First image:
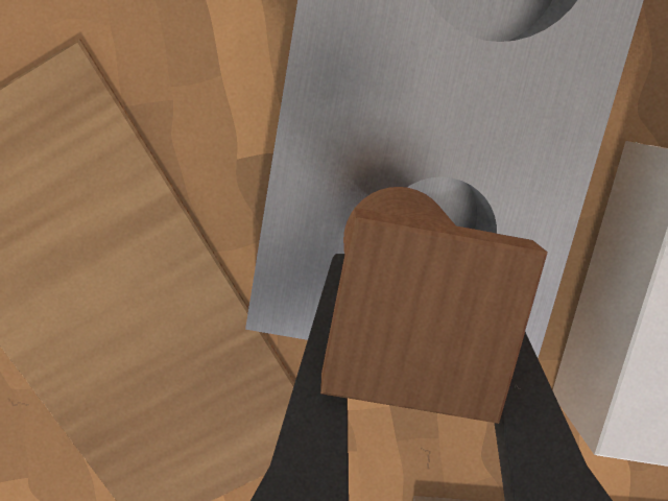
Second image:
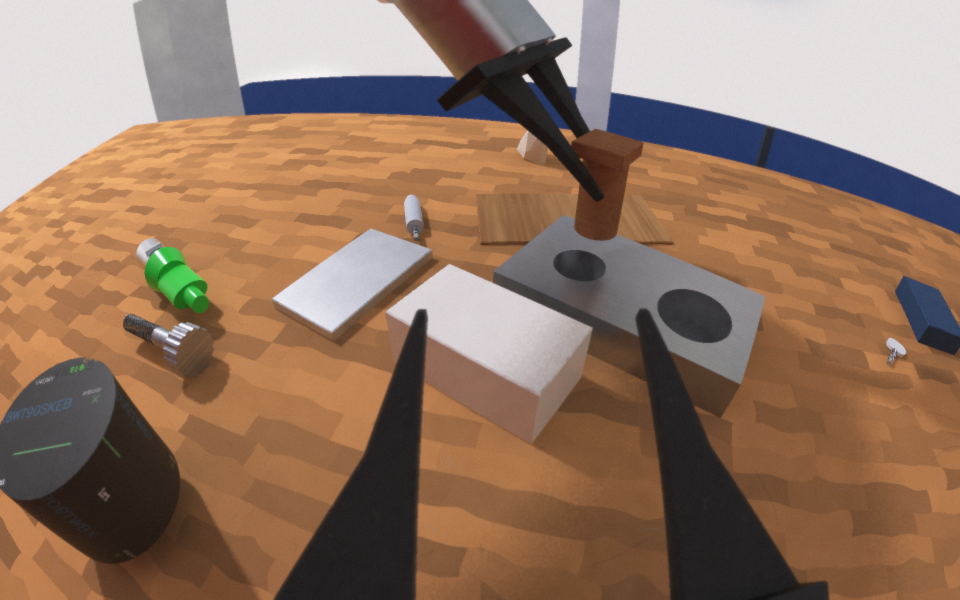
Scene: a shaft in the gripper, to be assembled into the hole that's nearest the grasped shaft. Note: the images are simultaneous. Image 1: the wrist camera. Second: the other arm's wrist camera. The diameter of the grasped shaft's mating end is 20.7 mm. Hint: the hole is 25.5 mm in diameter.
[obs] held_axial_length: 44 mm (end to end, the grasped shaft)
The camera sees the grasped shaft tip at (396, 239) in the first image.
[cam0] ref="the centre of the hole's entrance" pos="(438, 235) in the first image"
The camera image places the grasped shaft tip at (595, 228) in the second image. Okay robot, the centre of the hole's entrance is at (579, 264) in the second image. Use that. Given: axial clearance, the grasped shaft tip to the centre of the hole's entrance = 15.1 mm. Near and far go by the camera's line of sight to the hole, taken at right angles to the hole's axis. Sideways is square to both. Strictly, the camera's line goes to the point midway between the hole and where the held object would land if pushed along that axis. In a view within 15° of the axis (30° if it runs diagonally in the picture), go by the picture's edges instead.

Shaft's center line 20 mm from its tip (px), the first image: (408, 270)
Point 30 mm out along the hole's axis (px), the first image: (466, 277)
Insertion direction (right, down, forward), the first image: [0.00, -0.26, 0.96]
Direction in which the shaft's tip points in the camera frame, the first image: [0.00, -0.26, 0.96]
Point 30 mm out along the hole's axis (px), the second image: (588, 209)
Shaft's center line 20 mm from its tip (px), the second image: (601, 191)
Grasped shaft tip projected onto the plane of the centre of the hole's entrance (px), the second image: (591, 255)
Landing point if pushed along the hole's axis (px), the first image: (390, 222)

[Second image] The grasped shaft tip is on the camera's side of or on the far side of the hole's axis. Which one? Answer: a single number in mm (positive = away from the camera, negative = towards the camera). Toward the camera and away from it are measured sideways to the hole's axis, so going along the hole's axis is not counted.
9.9

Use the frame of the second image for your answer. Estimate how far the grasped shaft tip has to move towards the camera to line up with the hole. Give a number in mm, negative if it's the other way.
9.9

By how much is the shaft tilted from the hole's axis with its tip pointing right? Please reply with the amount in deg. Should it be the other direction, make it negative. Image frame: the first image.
0

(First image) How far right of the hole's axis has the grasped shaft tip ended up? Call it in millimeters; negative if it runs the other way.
-7.8

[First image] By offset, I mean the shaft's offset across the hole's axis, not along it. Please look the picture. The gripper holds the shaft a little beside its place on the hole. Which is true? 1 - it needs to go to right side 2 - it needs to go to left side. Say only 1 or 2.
1
